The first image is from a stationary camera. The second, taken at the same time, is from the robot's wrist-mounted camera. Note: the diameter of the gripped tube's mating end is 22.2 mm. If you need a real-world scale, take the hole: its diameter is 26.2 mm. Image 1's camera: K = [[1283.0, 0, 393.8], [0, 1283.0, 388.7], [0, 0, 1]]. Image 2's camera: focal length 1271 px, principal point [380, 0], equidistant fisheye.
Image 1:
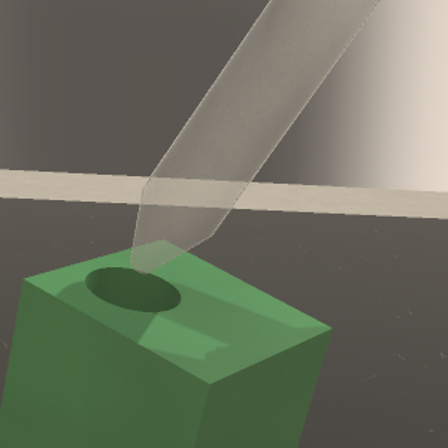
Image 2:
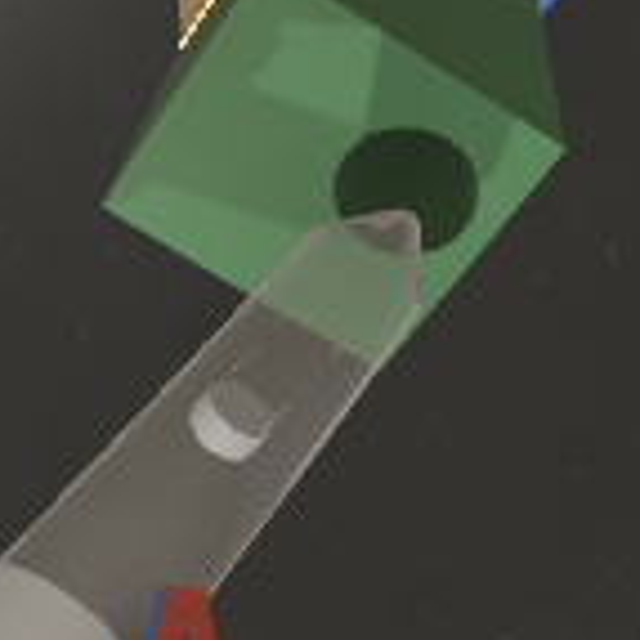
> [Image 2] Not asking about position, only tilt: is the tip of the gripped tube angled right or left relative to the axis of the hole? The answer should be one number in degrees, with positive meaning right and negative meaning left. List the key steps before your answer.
Tip at [405, 223]
50 mm back along its center line: [274, 381]
If it were straight, that would be at [393, 395]
The difference has a component of 120.9 px left
At about 6.95 px/mm, that's 120.9 / 6.95 = 17.4 mm
Its rear end leans asin(17.4 / 50) = 20° that way, so its tip points right
=> 20
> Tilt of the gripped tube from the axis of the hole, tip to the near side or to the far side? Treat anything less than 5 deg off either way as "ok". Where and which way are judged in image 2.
ok
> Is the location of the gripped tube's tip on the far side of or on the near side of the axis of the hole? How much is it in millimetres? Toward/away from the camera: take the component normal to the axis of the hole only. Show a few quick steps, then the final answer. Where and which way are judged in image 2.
Image 2: tip at [405, 223], hole at [406, 192]
Image 1: tip at [138, 267], hole at [133, 289]
Let g be the gap along the axis, d the offset away from image 2's camera, and s the offset to the right in image 2
s ≈ 0.2 mm
In image 2 it looks 5.3 mm out along the axis: 0.48 g + 0.88 d = 5.3
In image 1 it looks 6.0 mm out along the axis: 0.91 g + 0.42 d + 0.03 s = 6.0
Solving: g = 5.1 mm, d = 3.2 mm
=> far side, 3.2 mm
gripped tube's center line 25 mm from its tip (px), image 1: [188, 196]
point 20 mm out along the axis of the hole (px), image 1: [148, 222]
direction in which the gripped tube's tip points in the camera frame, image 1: [-0.60, 0.73, 0.33]
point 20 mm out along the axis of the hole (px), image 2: [402, 250]
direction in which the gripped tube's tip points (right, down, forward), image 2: [0.39, -0.32, 0.86]
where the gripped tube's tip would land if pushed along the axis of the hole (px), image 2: [405, 209]
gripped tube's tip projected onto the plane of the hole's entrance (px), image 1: [135, 284]
